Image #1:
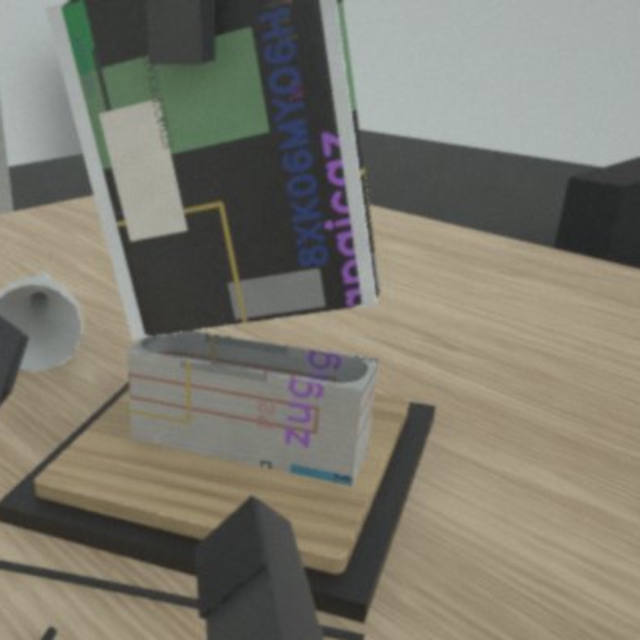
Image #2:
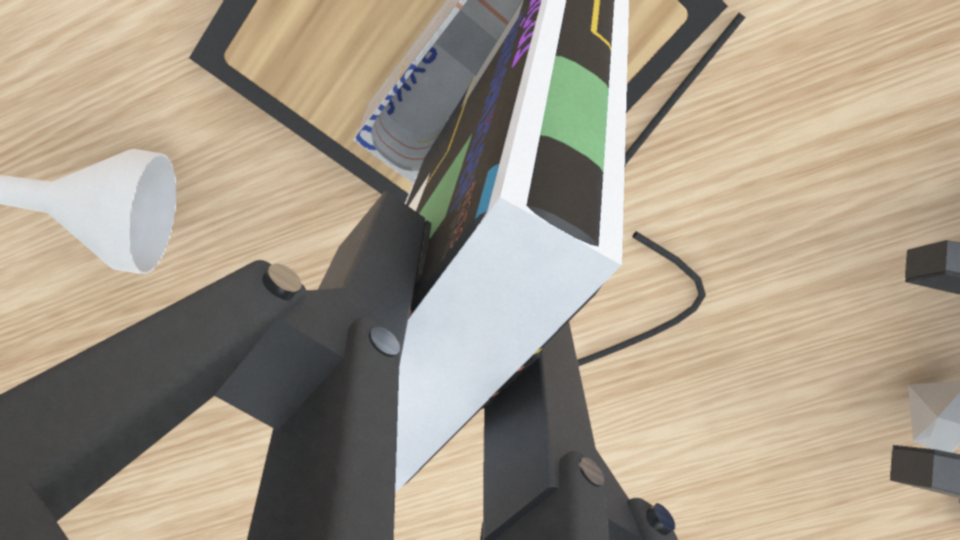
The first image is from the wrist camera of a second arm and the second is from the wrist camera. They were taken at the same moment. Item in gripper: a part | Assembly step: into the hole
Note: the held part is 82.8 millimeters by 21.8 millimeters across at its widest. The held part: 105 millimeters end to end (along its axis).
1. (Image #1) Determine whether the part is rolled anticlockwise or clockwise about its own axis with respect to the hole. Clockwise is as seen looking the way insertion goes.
anticlockwise
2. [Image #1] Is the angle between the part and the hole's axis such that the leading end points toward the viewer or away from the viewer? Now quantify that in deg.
5° toward
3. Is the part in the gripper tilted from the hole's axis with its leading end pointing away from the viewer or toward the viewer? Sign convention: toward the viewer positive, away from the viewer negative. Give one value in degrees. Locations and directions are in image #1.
5
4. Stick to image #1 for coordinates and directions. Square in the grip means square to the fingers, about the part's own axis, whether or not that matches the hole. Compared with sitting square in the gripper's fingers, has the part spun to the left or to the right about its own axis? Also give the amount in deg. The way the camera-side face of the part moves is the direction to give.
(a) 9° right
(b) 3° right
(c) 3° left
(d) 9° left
a
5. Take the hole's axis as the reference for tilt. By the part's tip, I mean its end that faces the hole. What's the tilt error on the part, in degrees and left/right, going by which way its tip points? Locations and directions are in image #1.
13° right
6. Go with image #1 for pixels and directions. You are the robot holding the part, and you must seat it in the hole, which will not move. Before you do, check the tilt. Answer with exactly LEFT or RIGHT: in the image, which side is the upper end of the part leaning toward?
LEFT
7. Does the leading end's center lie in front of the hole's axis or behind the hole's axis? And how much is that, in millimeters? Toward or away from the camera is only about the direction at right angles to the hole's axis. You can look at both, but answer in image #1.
12.0 mm in front
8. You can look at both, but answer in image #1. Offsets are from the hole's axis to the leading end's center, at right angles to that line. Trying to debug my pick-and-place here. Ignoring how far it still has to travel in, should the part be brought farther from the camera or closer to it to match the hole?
Farther
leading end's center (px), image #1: [253, 313]
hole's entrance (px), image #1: [249, 354]
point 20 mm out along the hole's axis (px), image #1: [251, 302]
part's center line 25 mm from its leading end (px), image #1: [239, 240]
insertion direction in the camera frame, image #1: [0.04, 0.87, 0.50]
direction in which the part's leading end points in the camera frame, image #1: [0.24, 0.89, 0.39]
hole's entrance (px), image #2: [470, 60]
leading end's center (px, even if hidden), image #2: [510, 92]
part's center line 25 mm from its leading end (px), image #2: [498, 139]
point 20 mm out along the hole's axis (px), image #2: [469, 79]
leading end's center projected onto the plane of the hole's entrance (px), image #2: [509, 71]
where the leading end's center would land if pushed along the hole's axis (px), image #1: [252, 368]
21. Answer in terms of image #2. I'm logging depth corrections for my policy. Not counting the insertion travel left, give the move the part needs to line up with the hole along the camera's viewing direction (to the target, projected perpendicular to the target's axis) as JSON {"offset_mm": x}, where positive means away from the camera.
{"offset_mm": -3.6}
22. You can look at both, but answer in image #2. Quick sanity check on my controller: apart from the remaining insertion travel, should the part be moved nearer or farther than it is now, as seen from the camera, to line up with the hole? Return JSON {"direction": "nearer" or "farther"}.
{"direction": "nearer"}
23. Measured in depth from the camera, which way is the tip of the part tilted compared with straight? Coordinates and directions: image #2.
Toward the camera
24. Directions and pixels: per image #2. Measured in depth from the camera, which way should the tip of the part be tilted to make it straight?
Away from the camera
